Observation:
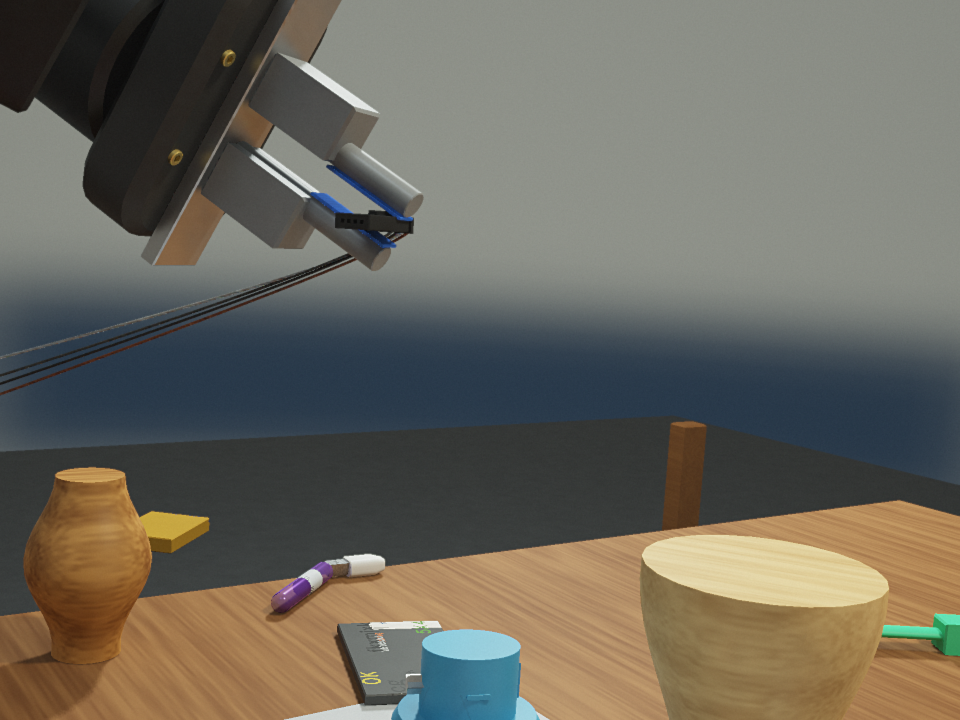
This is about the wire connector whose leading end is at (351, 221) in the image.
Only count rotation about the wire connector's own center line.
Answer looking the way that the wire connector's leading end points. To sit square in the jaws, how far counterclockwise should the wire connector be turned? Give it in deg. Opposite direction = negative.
+30
